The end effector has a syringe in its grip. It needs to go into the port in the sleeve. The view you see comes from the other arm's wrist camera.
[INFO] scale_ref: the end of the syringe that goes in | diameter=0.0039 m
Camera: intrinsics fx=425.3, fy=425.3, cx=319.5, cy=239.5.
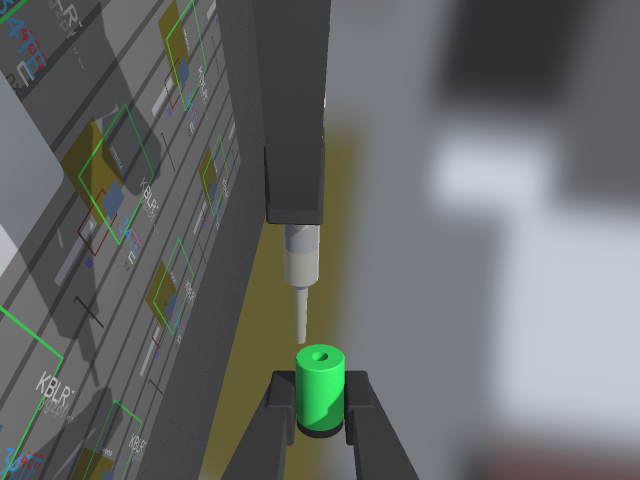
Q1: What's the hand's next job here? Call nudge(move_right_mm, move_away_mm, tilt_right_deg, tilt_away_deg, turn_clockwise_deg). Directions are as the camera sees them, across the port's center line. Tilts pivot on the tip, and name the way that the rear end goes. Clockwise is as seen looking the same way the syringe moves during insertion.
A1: nudge(6.0, -3.0, -1, 10, 0)

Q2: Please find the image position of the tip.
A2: [300, 340]

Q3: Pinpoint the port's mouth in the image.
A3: [320, 356]

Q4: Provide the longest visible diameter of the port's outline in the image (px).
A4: 16

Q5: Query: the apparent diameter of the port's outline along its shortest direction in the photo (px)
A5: 9

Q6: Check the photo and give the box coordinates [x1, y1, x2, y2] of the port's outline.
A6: [311, 352, 328, 360]

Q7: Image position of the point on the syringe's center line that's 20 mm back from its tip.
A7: [301, 286]

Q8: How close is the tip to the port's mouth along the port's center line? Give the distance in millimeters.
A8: 3.9 mm

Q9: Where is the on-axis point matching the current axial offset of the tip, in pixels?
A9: [320, 345]

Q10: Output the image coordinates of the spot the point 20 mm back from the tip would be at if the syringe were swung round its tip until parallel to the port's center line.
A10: [299, 280]

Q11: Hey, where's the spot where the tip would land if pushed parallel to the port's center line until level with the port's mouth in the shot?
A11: [300, 351]
